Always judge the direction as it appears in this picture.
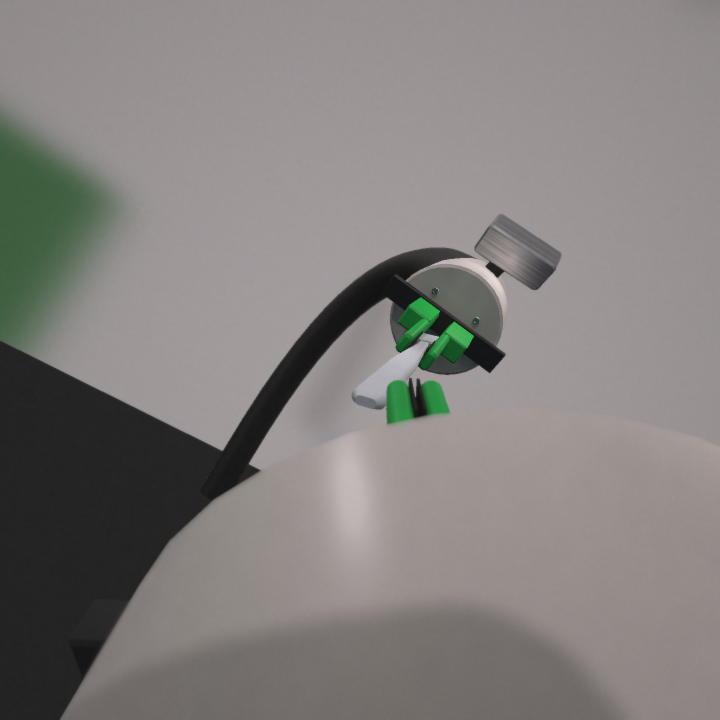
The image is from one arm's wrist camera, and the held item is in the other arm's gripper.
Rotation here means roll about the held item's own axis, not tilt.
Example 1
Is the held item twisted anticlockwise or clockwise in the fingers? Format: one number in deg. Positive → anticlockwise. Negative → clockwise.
23.2
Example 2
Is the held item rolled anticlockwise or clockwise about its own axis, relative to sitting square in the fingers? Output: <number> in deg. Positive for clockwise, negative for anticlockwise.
-23.2
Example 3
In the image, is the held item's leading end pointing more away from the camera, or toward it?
Toward
